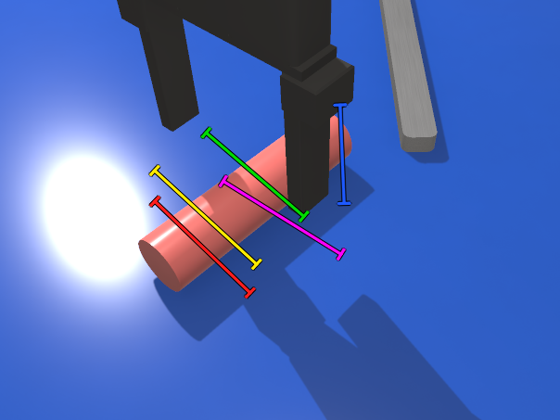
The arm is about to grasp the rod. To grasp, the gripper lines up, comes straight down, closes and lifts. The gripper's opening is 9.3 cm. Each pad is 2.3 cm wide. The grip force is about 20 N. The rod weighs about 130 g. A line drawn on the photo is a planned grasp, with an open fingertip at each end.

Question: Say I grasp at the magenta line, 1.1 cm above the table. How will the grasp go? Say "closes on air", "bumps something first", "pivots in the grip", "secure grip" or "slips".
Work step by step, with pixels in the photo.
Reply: Open fingertips: (223, 181) and (341, 254)
Way in: clear.
The fingers overlap it by 2.4 cm from their tips.
Width at the pads: 3.5 cm
Once gripped, the pads press on it head-on.
Weight: about 130 g
Center of mass: (252, 194), 0.1 cm horizontally from the middle of where it's gripped
The pads can hold that.
Answer: secure grip
